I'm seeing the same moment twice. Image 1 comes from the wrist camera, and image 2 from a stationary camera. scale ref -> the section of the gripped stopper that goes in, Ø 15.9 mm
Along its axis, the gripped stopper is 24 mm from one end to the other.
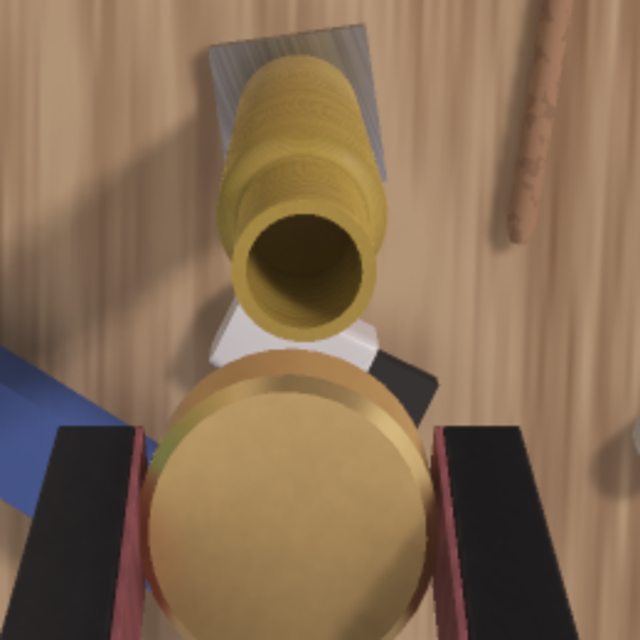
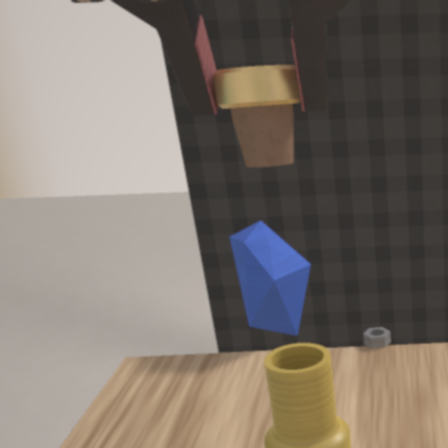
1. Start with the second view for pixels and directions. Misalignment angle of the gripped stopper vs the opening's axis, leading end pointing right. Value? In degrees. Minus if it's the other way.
+1
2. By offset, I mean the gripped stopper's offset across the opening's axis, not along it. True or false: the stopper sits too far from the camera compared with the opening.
True
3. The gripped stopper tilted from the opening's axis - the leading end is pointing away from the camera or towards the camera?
Towards
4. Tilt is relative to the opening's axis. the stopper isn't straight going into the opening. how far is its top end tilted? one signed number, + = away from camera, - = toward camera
+7°
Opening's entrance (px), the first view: (304, 271)
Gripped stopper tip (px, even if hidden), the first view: (296, 423)
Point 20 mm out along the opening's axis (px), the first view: (306, 323)
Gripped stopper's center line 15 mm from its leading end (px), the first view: (291, 485)
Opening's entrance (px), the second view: (297, 357)
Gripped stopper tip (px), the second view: (270, 164)
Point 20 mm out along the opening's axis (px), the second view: (289, 296)
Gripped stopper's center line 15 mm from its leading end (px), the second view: (261, 105)
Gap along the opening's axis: 57 mm
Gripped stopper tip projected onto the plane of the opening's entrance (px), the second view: (294, 351)
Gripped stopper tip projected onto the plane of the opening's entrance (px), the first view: (293, 241)
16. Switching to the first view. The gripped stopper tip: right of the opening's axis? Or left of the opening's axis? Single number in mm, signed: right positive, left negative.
-1
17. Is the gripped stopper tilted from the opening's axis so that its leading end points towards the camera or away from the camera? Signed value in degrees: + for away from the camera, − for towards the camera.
+6
